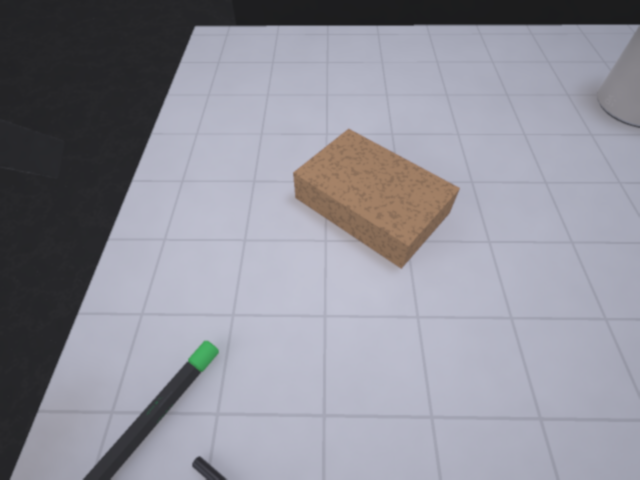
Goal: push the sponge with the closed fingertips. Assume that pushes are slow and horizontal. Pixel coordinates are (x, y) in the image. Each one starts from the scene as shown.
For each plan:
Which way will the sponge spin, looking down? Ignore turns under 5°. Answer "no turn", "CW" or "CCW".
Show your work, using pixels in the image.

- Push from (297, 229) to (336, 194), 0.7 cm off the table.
Center of mass: (373, 193)
Looking along the push, its line passes 2.2 cm left of the center of mass.
Pushing on the left turns it clockwise.
Answer: CW

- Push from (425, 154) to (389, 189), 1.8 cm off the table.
Center of mass: (373, 193)
Looking along the push, its line passes 0.9 cm left of the center of mass.
Pushing on the left turns it clockwise.
Answer: CW
